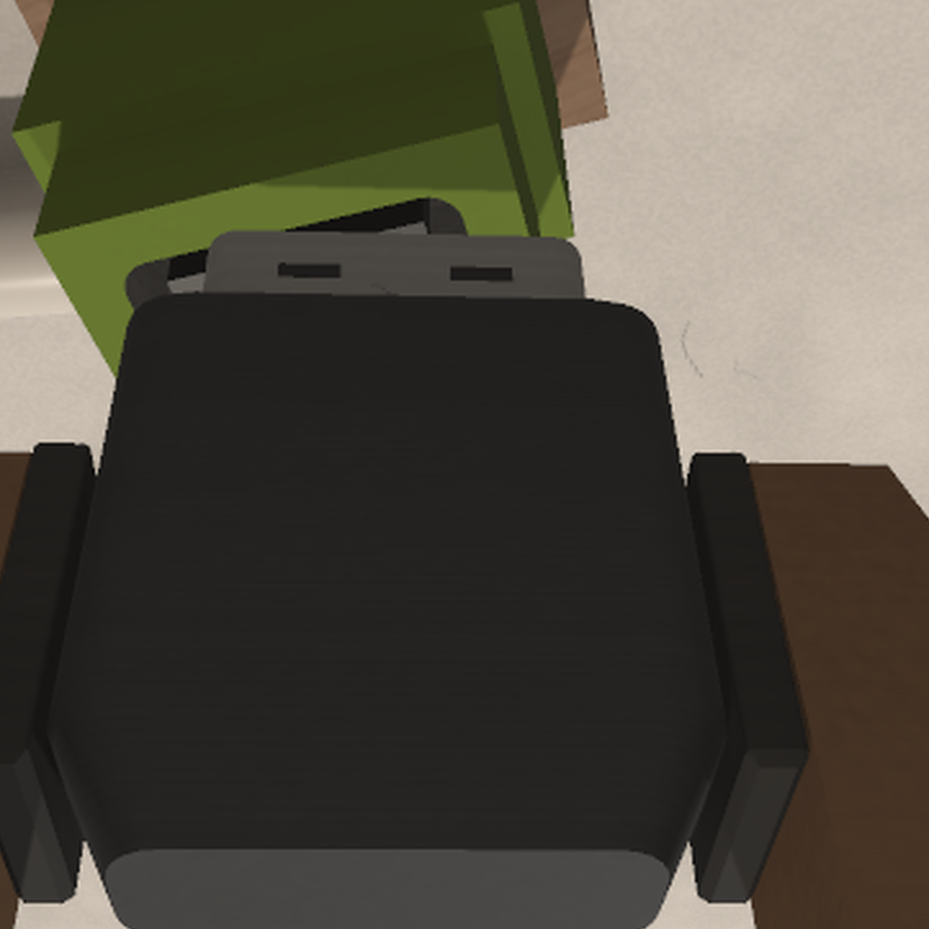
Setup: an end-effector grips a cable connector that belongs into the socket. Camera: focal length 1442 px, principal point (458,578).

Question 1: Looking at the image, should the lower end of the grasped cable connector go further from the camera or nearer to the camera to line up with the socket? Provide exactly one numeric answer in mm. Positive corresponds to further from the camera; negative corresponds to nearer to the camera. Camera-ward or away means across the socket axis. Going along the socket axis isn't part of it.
4.9
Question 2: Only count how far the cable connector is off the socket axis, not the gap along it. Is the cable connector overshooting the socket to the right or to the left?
right
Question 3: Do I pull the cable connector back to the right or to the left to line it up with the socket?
left
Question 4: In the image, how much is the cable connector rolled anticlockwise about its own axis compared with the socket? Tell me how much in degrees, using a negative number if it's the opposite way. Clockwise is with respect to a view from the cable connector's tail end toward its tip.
-17
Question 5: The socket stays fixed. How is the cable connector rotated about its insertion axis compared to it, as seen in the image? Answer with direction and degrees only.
clockwise 17 degrees
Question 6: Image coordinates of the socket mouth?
(296,270)
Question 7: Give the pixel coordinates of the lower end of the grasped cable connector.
(395,269)
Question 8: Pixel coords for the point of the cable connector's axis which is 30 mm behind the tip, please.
(391,724)
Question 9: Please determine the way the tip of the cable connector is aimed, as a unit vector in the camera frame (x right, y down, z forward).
[-0.02, -0.76, 0.65]
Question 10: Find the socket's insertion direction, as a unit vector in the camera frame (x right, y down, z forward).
[-0.02, -0.76, 0.65]
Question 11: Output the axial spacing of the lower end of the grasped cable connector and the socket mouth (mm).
5.8 mm
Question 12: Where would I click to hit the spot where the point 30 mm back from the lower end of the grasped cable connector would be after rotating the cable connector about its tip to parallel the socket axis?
(391,724)
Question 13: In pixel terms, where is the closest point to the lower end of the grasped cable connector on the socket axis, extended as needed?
(291,333)
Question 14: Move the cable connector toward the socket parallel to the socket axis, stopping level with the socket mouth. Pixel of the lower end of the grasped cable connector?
(396,206)
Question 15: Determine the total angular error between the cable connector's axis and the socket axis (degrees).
0°
